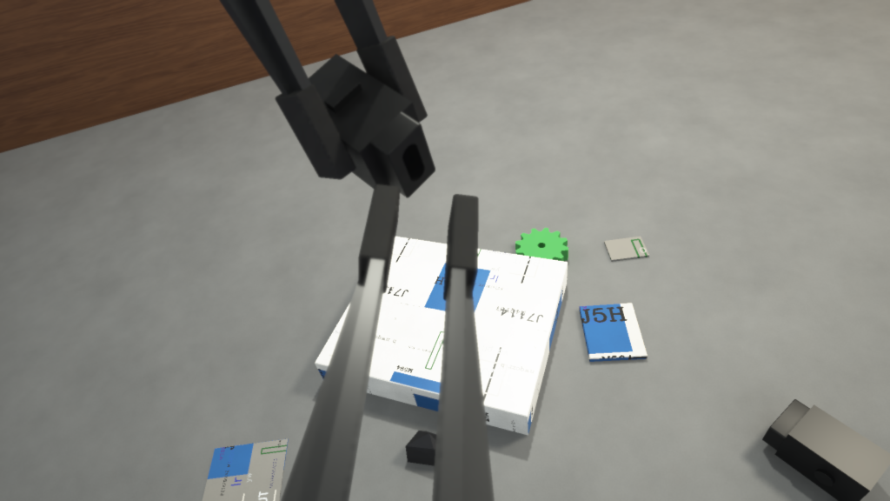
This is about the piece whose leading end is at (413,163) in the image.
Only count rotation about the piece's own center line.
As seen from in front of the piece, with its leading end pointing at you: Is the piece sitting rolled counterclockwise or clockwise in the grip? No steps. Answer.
Counterclockwise

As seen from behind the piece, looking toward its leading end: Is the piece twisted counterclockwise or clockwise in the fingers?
Clockwise

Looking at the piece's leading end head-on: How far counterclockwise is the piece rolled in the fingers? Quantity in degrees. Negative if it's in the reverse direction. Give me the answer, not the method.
15

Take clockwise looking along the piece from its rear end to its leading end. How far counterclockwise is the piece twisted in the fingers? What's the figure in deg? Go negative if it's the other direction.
-15
